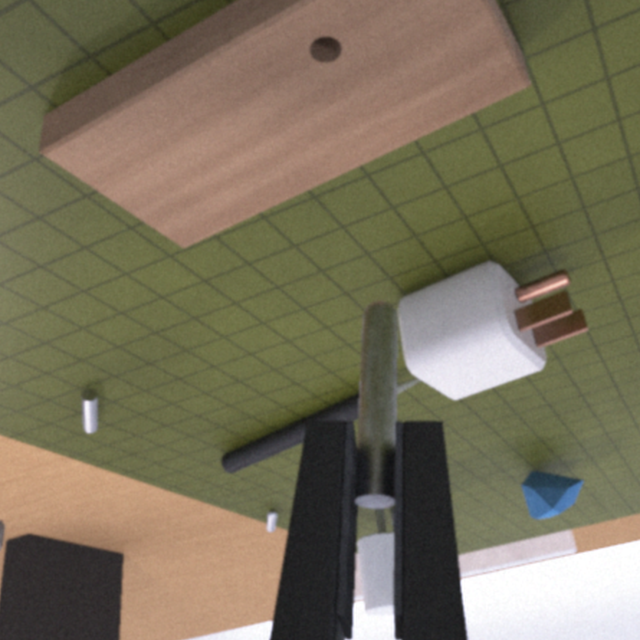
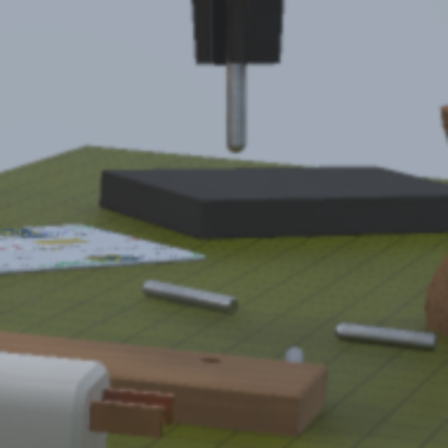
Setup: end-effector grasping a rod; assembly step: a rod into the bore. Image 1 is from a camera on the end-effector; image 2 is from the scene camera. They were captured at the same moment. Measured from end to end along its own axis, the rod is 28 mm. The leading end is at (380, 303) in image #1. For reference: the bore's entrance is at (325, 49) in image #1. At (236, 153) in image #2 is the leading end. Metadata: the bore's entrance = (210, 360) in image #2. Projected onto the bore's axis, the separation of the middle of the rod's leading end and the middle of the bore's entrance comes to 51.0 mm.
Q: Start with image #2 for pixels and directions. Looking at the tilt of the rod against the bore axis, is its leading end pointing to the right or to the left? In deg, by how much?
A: right, 4 degrees
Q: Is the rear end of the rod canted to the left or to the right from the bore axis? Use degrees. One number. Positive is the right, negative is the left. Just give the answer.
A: -4
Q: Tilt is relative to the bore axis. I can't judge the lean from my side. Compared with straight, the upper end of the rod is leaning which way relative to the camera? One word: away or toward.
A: away
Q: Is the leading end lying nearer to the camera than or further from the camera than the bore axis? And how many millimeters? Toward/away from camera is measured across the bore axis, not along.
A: nearer, 1.9 mm
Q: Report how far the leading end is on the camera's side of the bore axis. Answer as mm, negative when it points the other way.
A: 1.9
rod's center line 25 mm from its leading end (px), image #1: (375, 477)
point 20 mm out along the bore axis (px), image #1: (336, 138)
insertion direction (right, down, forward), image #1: [-0.13, -0.87, 0.48]
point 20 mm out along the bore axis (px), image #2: (216, 279)
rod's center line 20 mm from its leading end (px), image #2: (235, 69)
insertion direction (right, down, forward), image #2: [-0.05, 0.98, 0.17]
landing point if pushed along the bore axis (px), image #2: (222, 362)
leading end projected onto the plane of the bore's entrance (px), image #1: (345, 46)
